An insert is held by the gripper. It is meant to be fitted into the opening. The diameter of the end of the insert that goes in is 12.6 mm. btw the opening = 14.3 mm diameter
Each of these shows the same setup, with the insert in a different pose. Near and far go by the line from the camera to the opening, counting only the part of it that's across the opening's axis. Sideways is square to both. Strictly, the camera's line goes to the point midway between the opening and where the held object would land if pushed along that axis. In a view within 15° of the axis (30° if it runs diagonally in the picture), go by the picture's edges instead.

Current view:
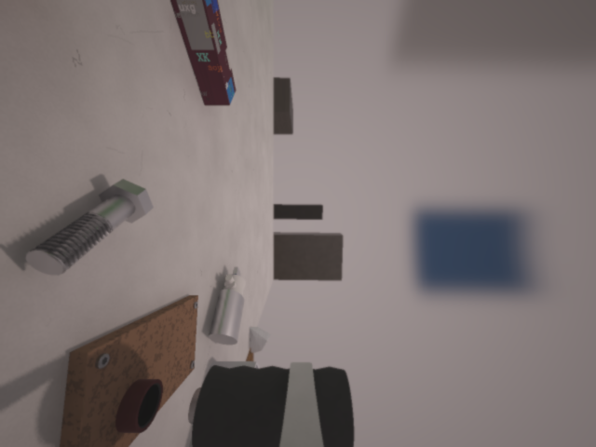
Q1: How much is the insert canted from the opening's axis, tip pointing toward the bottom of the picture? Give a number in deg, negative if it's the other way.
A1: 0
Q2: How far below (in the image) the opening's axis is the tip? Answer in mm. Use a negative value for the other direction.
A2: 0
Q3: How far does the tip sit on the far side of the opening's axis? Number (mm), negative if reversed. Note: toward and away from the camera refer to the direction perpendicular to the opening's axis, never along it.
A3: 0
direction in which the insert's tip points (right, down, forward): [-1.00, -0.01, 0.00]
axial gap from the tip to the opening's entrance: 20 mm

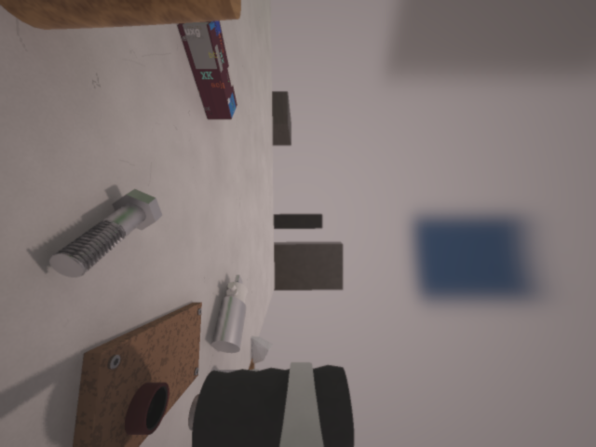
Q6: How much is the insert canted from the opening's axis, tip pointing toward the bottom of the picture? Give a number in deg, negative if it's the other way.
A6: 2
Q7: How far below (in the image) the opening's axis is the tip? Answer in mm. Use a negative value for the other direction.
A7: 2
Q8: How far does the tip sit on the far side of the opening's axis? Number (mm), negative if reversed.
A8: -2
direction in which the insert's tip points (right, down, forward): [-1.00, 0.05, 0.00]
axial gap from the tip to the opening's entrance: 18 mm

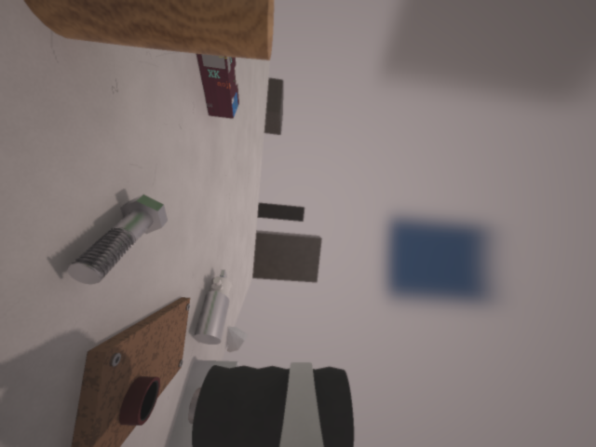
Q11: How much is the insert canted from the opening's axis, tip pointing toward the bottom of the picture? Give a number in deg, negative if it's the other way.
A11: 0
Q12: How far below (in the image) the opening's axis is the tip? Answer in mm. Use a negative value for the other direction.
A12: 2
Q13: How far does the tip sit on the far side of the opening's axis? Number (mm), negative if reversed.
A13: -14
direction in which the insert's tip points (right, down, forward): [-1.00, -0.01, 0.00]
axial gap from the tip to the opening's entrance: 25 mm

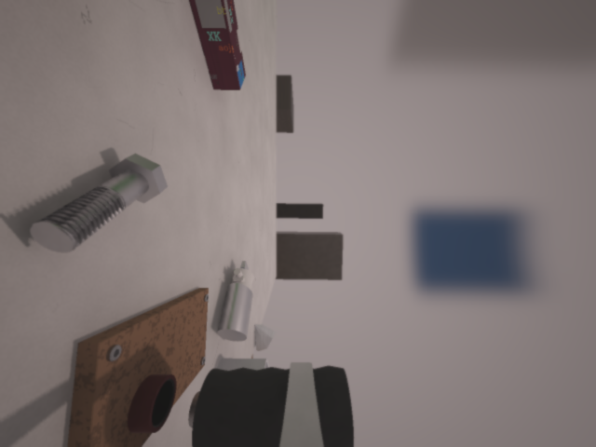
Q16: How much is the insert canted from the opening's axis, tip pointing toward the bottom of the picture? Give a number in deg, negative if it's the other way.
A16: 1
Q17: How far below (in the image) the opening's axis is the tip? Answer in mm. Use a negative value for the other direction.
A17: 2
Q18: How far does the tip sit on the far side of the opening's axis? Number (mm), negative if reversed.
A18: 13
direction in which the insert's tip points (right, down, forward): [-1.00, 0.03, 0.01]
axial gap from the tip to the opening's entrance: 9 mm
